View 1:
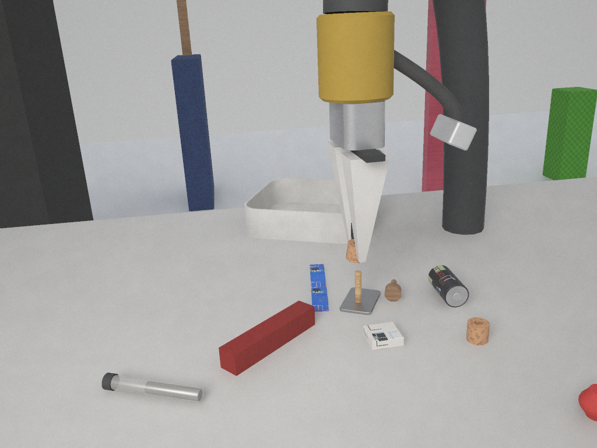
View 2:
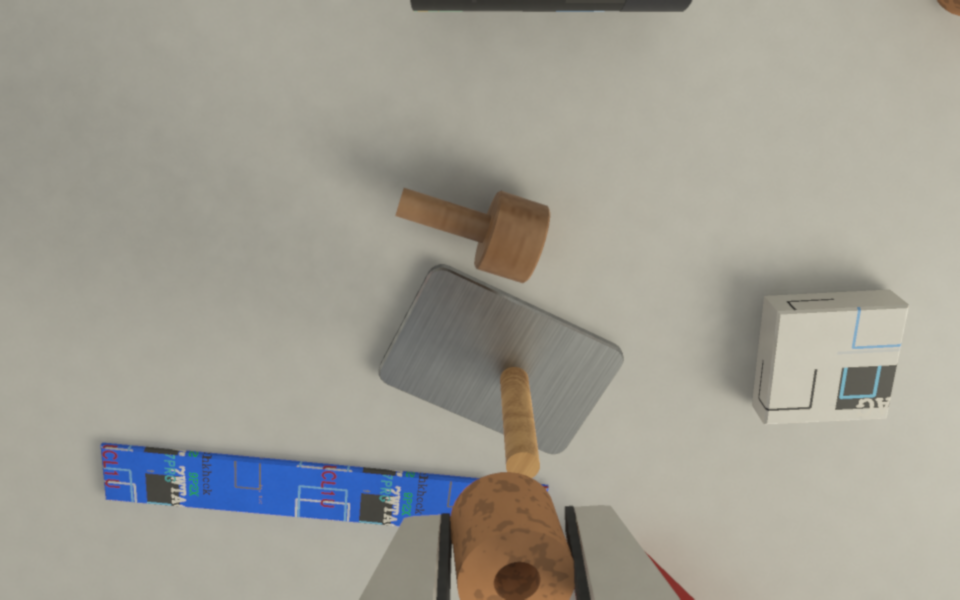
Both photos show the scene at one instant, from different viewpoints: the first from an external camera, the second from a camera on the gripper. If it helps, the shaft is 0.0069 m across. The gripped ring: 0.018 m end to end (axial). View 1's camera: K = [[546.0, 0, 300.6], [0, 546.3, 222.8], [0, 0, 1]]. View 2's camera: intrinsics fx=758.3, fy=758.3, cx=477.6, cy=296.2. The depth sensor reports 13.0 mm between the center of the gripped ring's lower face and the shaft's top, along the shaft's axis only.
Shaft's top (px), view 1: (358, 271)
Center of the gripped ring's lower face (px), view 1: (355, 258)
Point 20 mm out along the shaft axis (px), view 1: (357, 254)
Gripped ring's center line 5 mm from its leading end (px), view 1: (355, 254)
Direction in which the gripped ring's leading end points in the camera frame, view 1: [-0.08, 0.91, 0.42]
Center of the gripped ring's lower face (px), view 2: (502, 517)
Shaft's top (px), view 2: (523, 466)
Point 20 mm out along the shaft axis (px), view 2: (530, 535)
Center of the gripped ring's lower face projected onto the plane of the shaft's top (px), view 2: (500, 474)
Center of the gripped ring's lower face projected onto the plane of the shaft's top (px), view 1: (355, 270)

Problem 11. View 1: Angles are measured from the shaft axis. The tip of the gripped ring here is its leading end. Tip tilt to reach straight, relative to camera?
4° toward the camera.

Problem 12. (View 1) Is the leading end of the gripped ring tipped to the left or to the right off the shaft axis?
Left

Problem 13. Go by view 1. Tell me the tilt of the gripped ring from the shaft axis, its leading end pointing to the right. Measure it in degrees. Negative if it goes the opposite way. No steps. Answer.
-7

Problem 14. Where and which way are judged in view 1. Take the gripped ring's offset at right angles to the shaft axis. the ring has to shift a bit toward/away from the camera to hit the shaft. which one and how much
toward, 4.1 mm

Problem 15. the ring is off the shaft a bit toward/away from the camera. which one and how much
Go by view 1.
away, 4.1 mm

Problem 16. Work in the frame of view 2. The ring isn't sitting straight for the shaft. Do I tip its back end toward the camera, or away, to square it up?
Away

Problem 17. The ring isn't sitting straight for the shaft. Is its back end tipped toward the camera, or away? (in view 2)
Toward
